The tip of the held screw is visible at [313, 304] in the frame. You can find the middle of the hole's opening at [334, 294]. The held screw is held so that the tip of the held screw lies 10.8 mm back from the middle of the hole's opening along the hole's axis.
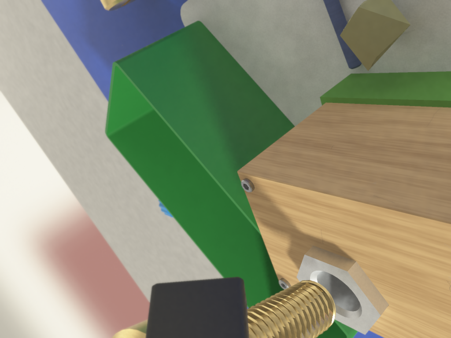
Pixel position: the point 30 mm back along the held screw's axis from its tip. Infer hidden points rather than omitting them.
[268, 332]

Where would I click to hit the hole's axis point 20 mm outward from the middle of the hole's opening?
[304, 330]

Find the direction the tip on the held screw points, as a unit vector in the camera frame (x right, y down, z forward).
[0.66, -0.07, 0.75]

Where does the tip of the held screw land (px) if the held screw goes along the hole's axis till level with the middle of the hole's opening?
[329, 286]

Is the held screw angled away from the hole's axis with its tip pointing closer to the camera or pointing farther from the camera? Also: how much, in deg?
farther, 30°

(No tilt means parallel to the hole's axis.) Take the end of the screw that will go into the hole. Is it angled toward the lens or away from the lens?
Away from the lens

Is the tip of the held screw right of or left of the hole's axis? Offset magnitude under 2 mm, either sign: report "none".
left

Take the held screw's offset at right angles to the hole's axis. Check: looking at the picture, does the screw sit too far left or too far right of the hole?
Too far left
